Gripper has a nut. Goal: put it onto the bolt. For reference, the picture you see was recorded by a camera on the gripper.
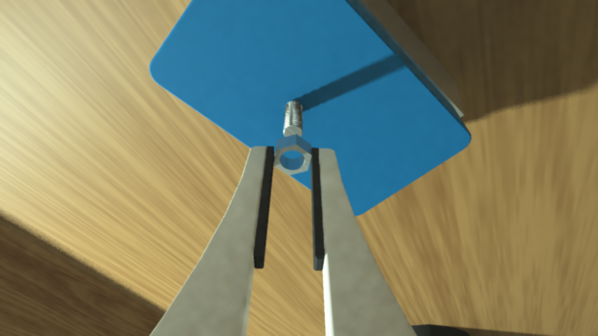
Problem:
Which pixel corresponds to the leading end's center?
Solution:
[292, 149]
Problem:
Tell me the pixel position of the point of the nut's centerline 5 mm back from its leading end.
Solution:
[292, 160]
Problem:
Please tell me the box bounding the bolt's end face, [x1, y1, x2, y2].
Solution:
[283, 125, 302, 140]
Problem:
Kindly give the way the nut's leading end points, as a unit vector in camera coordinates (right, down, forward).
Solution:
[0.02, -0.65, 0.76]
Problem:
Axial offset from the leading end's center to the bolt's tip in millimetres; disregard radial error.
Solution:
9.8 mm
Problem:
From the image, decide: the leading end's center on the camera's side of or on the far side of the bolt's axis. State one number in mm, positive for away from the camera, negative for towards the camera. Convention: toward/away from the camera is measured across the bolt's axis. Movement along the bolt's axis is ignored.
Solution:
-1.2
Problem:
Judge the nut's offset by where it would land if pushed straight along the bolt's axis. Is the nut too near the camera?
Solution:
Yes
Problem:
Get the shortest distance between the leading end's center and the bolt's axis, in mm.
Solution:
1.2 mm
